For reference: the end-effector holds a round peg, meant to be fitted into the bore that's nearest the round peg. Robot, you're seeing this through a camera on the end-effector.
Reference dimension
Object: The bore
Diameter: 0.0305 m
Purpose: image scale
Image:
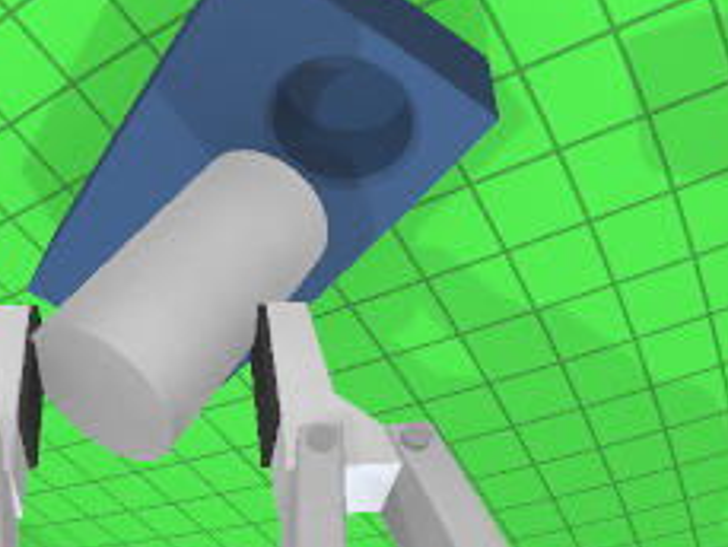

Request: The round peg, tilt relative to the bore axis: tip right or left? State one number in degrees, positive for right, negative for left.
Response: 20.0

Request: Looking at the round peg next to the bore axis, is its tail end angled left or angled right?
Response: Left

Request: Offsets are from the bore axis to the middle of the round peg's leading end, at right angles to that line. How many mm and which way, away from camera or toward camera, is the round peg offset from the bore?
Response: 14 mm away from the camera.

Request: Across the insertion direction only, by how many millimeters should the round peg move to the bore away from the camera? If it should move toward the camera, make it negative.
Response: -14 mm
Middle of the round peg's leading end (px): (262, 213)
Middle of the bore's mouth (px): (341, 126)
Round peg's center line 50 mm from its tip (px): (121, 369)
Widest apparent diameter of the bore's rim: 143 px
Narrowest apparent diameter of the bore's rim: 120 px
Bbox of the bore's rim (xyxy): [270, 62, 413, 184]
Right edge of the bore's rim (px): (411, 139)
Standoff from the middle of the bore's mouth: 17 mm
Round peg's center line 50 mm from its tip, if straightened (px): (216, 404)
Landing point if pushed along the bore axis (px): (272, 167)
